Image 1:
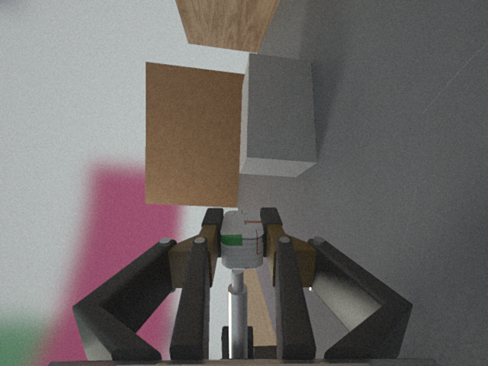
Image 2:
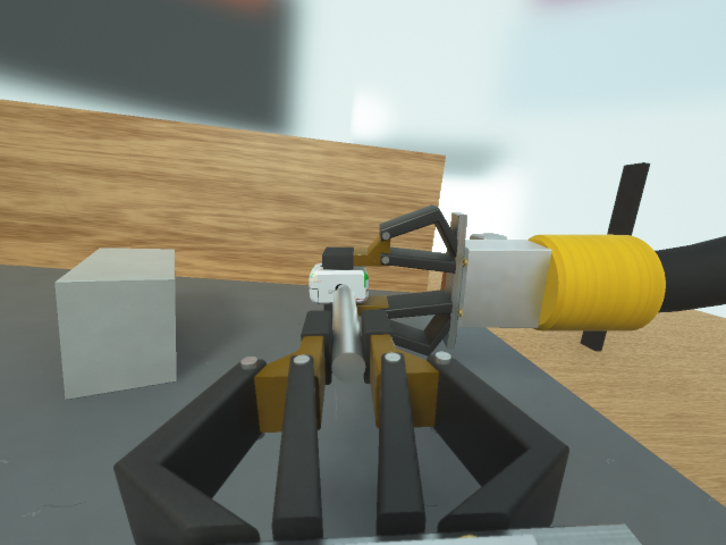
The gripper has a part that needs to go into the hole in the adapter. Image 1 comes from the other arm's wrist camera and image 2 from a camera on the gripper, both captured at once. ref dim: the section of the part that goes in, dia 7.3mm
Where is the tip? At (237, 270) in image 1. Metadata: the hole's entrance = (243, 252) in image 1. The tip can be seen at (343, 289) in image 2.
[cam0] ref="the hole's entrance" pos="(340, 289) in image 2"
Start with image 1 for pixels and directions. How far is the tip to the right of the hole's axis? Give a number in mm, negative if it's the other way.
-3.7
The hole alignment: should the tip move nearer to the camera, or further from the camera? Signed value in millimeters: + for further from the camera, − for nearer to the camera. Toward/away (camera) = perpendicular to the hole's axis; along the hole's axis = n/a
1.6
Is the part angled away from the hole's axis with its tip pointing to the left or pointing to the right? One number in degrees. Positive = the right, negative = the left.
0
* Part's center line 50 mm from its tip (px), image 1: (238, 339)
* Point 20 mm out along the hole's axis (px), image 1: (243, 281)
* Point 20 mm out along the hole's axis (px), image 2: (340, 301)
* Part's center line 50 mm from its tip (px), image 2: (346, 328)
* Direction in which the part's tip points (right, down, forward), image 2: [-0.07, -0.28, 0.96]
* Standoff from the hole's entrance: 10.7 mm
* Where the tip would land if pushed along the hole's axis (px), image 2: (343, 283)
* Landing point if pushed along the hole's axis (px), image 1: (237, 254)
